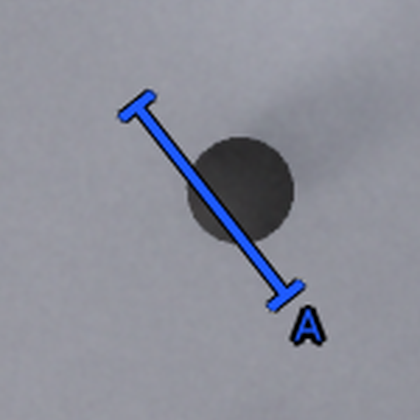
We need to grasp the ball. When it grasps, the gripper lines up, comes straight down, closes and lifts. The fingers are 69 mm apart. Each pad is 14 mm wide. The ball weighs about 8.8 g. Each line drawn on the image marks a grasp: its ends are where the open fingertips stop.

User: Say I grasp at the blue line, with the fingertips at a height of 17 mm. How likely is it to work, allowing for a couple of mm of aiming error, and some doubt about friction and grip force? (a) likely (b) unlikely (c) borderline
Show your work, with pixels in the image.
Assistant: Open fingertips: (136, 106) and (285, 295)
Way in: clear.
The fingers overlap it by 14 mm from their tips.
Width at the pads: 29 mm
Once gripped, the pads press on it about 10° from head-on.
Weight: about 8.8 g
Center of mass: (240, 190), 8 mm horizontally from the middle of where it's gripped
The pads can hold that.
Answer: a
